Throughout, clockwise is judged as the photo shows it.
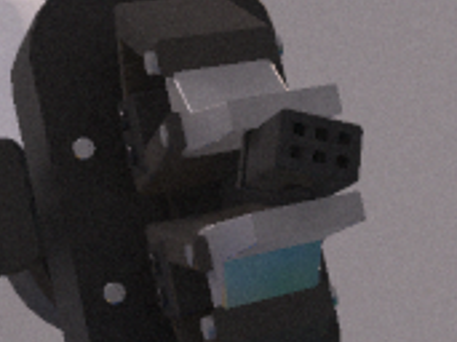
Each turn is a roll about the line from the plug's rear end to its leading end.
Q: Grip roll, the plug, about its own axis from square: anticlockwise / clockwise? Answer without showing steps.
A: clockwise

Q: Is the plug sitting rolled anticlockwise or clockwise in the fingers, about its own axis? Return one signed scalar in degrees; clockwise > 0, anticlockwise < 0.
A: 21
